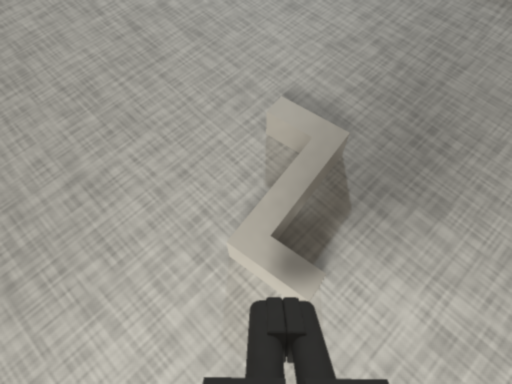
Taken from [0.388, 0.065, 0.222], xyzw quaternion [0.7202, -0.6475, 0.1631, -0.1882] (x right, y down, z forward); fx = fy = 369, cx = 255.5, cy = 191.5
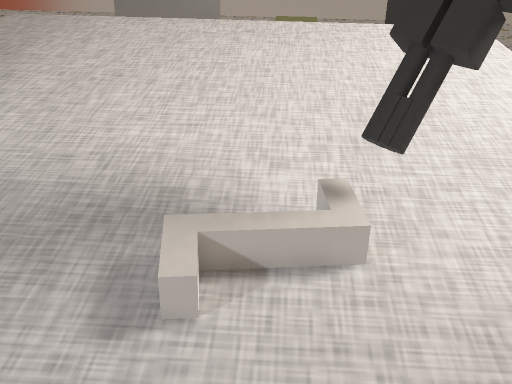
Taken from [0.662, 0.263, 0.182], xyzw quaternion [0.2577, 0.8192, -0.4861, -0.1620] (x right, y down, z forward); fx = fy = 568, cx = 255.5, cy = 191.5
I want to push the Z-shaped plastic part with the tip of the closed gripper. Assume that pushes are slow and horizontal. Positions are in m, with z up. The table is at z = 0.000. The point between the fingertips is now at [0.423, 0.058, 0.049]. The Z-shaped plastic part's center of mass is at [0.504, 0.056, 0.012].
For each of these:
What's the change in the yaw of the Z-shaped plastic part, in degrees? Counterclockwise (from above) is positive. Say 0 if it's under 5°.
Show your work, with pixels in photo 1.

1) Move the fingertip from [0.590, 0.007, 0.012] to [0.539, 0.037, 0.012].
Center of mass: [291, 192]
Path: [364, 99] to [322, 151]
Looking along the push, its line passes 0.001 m right of the center of mass.
That leaves almost no lever to turn it.
Answer: 0
